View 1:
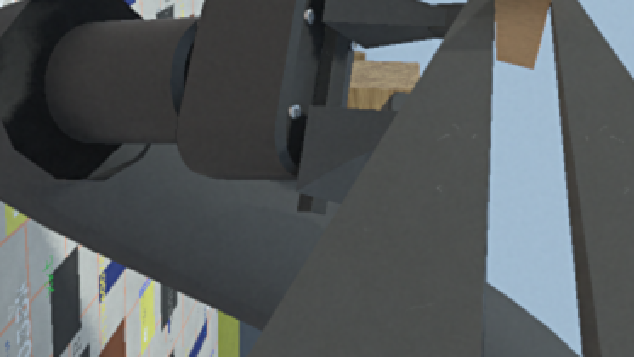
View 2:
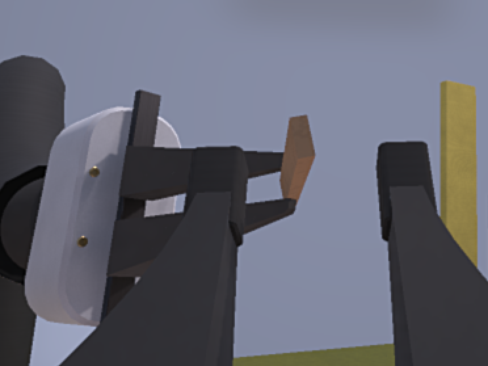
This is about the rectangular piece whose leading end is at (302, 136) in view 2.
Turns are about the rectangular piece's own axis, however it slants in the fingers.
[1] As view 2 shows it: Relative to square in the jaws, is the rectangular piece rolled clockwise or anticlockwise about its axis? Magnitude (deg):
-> anticlockwise, 14°

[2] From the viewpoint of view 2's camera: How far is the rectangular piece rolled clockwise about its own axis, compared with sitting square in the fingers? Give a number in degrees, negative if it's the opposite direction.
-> -14
